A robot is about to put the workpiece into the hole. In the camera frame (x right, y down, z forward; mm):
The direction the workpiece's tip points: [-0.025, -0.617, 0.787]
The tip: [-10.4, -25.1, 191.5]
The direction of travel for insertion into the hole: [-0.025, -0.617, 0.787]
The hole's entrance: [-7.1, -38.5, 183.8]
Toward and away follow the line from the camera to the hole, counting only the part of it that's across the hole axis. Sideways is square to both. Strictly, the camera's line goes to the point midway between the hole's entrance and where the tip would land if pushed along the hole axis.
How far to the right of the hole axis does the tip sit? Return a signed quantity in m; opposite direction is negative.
-0.0025

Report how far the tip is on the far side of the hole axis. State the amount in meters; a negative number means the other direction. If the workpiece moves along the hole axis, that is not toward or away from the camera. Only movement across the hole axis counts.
+0.0155

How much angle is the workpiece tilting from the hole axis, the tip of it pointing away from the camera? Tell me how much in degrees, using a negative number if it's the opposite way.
0.0
